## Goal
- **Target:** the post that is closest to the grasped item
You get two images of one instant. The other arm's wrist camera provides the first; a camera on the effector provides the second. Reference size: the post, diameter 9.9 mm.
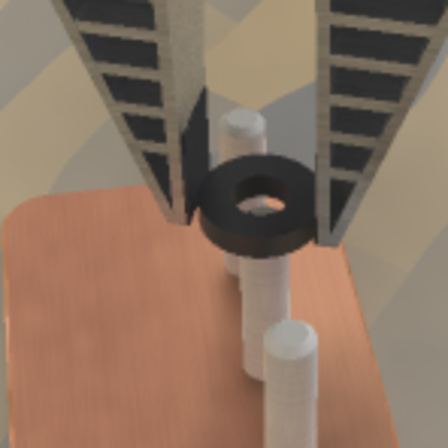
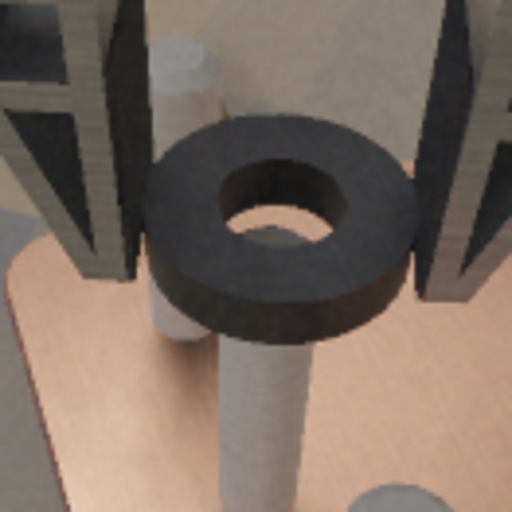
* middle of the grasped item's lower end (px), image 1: [261, 216]
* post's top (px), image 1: [264, 216]
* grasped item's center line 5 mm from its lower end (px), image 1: [260, 197]
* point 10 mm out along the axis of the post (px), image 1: [263, 178]
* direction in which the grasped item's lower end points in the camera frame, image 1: [-0.02, 0.77, 0.64]
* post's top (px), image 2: [271, 249]
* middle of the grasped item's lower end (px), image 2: [278, 247]
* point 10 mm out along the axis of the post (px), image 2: [276, 163]
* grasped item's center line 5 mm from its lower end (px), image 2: [280, 206]
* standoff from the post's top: 0.2 mm
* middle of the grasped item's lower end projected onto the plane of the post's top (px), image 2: [278, 248]
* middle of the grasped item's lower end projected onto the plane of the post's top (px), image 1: [261, 216]
